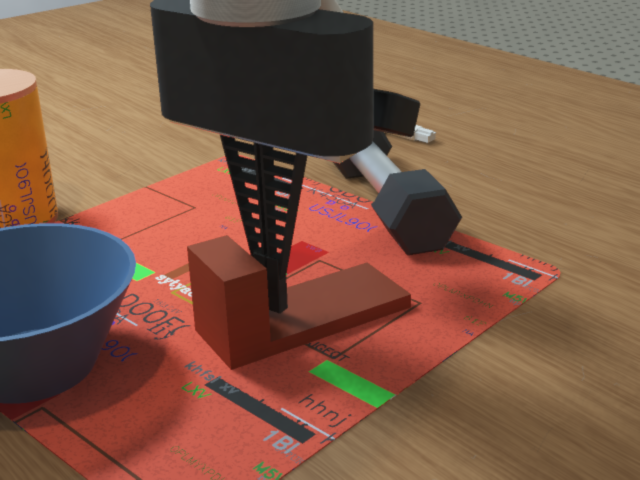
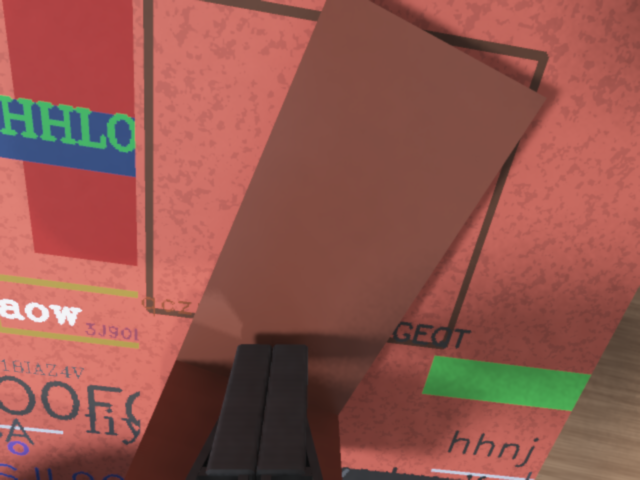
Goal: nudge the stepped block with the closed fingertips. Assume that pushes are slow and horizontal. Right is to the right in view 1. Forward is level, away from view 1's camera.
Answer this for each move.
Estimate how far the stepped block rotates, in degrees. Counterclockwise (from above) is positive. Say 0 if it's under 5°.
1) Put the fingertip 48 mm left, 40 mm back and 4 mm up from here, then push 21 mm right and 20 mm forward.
0
